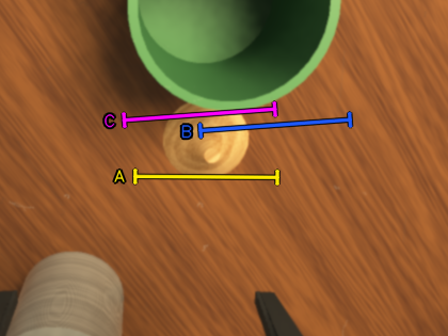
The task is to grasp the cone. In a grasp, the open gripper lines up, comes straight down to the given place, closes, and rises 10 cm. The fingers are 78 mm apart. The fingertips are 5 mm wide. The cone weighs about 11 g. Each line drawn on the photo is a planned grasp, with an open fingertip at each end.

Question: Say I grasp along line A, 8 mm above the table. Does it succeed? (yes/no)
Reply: no
